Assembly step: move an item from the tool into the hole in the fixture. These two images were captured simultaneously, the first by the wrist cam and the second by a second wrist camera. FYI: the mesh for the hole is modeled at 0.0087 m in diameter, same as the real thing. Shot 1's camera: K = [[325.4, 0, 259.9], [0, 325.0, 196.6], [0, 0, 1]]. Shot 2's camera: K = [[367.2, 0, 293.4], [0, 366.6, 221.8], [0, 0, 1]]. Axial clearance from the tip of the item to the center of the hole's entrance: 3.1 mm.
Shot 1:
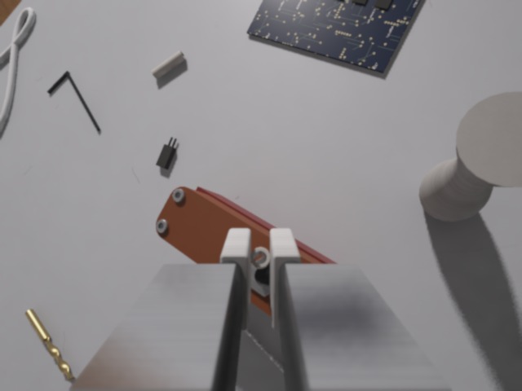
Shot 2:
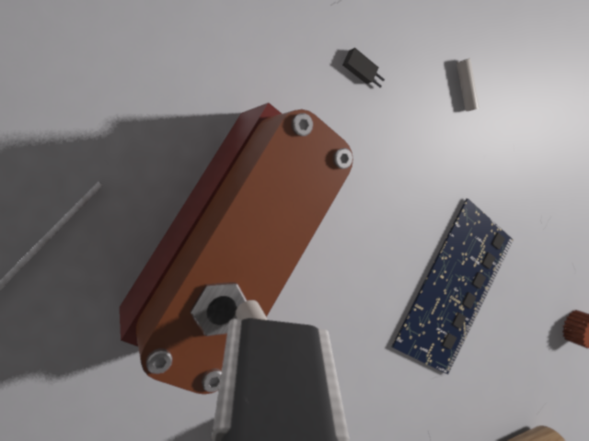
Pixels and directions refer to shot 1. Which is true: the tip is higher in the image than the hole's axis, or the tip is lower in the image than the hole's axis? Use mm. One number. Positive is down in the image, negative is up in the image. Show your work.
Tip at (260, 260), hole at (264, 276)
Gap along the axis ≈ 3.1 mm
Pushed straight in, it lands at (262, 260)
Its miss has a component of 15.7 px up in the image
Scale that way ≈ 2.4 px/mm
Offset = 15.7 / 2.4 = 6.5 mm
So: -6.5
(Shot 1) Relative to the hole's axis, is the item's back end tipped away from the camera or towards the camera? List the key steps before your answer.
Tip at (260, 260)
20 mm back along its center line: (260, 258)
If it were straight, that would be at (241, 261)
The difference has a component of 17.6 px towards the camera
At about 2.58 px/mm, that's 17.6 / 2.58 = 6.8 mm
Its back end leans asin(6.8 / 20) = 20° that way, so its tip points away from the camera
So: Towards
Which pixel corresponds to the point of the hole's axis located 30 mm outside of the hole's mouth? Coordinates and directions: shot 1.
(235, 281)
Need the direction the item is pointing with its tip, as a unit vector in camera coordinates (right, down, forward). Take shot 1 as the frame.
[0.00, 0.23, 0.97]
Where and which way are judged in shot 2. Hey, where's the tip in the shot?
(247, 309)
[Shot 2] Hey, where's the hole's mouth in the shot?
(221, 310)
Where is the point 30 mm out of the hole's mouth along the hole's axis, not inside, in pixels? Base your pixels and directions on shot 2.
(259, 361)
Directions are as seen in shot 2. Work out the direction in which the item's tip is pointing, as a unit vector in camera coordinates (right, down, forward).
[-0.44, -0.47, 0.76]
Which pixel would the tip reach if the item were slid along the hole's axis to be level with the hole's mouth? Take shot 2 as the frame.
(244, 306)
